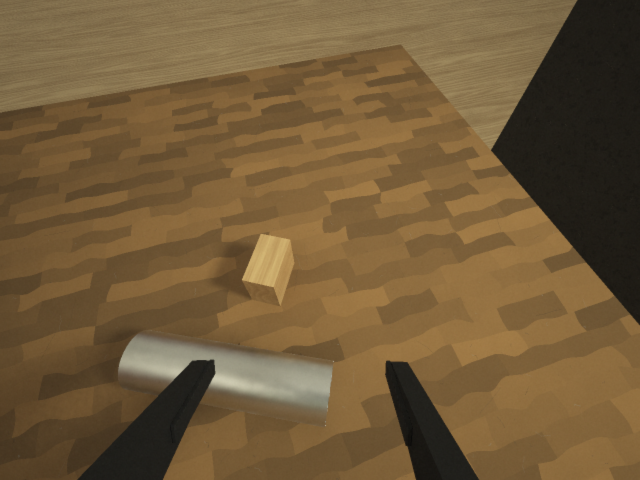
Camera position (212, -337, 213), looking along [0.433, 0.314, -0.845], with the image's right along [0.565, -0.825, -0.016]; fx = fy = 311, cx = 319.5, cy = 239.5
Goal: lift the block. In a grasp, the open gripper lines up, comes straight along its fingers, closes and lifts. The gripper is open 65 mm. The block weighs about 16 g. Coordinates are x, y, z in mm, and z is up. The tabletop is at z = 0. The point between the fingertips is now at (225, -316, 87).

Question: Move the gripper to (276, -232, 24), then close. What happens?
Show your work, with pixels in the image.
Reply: Open fingertips: (207, 250) and (298, 250)
Their height above the table: 24 mm
Way in: clear.
The fingers overlap it by 17 mm from their tips.
Width at the pads: 22 mm
Once gripped, the pads press on it head-on.
Weight: about 16 g
Center of mass: (270, 270)
The pads can hold that.
Answer: It's held firmly, and lifts cleanly.
